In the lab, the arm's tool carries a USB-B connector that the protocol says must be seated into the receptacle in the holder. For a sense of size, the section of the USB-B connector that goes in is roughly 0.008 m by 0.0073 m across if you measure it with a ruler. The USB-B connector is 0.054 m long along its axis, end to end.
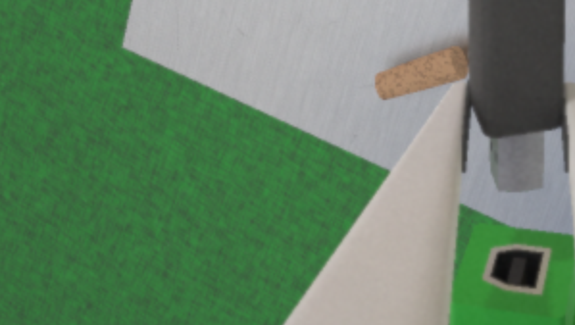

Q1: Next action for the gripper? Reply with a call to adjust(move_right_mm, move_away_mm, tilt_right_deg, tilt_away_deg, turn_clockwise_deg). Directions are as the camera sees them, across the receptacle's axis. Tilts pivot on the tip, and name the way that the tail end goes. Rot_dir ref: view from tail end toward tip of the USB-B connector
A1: adjust(0.2, -0.2, 0, 0, 26)
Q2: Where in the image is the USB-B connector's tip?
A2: (515,178)
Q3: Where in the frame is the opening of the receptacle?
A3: (516,267)
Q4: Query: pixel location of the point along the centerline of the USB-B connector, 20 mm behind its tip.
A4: (515,69)
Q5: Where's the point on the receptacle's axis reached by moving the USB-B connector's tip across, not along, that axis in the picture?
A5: (516,178)
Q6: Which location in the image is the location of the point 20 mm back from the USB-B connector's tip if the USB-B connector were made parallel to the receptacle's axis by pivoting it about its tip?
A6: (515,69)
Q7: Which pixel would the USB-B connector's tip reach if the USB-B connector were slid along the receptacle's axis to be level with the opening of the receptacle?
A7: (515,266)
